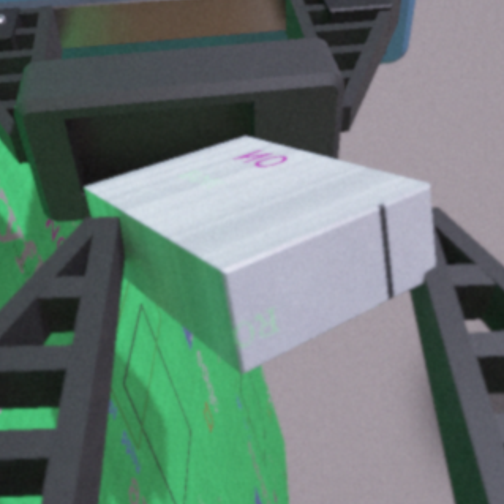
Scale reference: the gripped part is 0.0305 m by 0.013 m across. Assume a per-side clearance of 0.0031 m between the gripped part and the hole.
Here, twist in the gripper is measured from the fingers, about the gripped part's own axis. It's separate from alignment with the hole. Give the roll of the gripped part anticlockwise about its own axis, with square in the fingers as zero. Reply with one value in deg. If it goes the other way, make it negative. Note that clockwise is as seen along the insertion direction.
9
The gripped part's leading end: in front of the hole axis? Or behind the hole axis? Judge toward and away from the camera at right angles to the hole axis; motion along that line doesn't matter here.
In front
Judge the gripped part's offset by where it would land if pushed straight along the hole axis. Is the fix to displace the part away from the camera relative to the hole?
Yes
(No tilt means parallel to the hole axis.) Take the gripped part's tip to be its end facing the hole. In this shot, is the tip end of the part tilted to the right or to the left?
It's tilted to the left.
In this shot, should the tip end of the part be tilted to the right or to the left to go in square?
It should be tilted to the right.
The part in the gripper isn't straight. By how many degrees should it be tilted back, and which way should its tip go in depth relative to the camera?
26°, tip toward the camera
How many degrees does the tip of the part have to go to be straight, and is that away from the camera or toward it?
26°, toward the camera
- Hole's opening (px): [165, 149]
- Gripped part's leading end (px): [176, 195]
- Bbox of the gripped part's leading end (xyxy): [83, 136, 255, 260]
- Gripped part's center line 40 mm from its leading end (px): [317, 262]
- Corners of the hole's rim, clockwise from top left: [63, 118], [254, 101], [255, 177], [81, 195]
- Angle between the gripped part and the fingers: 43°
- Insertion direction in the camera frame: [-0.13, -0.65, 0.75]
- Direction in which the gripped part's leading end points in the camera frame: [-0.52, -0.20, 0.83]
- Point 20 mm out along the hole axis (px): [169, 216]
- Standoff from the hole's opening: 21.6 mm
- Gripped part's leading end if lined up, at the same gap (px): [170, 222]
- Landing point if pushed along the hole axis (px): [170, 124]
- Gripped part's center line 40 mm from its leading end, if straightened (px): [193, 398]
